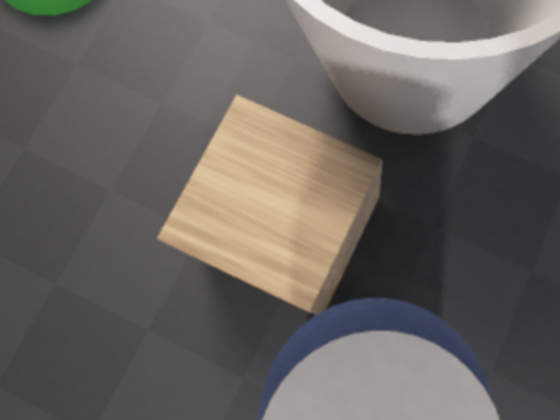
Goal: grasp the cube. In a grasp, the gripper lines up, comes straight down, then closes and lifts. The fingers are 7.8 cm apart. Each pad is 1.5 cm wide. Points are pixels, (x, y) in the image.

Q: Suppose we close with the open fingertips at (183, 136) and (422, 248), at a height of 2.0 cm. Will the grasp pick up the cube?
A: Yes
